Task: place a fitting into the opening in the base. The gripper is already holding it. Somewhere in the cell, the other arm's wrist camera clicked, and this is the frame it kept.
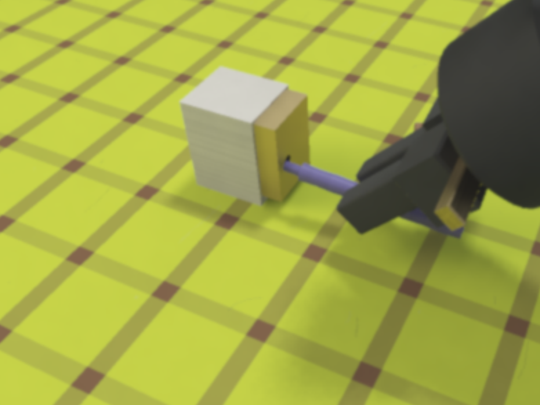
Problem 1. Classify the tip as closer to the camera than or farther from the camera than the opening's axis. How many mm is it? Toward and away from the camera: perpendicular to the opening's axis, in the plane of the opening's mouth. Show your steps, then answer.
Tip at (285, 165), opening at (287, 160)
Gap along the axis ≈ 0.9 mm
Pushed straight in, it lands at (283, 165)
Its miss has a component of 2.3 px closer to the camera
Scale that way ≈ 0.96 px/mm
Offset = 2.3 / 0.96 = 2.4 mm
=> Closer, 2.4 mm

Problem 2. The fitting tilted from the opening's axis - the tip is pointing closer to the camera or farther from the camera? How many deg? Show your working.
If it were straight, the fitting would be seen about 66° from end-on
It's seen about 71° from end-on
Its back end leans 71 - 66 = 5° farther from the camera, so its tip points closer to the camera
=> Closer, 5°

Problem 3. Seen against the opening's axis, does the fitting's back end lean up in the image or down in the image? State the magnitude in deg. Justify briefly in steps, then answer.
Tip at (285, 165)
50 mm back along its center line: (395, 206)
If it were straight, that would be at (395, 200)
The difference has a component of 5.9 px down in the image
At about 2.47 px/mm, that's 5.9 / 2.47 = 2.4 mm
Its back end leans asin(2.4 / 50) = 3° that way, so its tip points up in the image
=> Down, 3°
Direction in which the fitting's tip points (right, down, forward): [-0.92, -0.34, 0.19]
